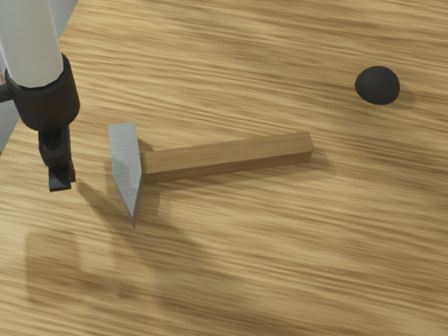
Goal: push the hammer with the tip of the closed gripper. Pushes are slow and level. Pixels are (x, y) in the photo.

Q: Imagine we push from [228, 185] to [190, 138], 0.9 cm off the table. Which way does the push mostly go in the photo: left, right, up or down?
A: up

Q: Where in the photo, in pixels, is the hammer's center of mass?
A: [136, 165]

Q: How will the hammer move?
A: It slides, and turns counterclockwise by about 35° (seen from above).
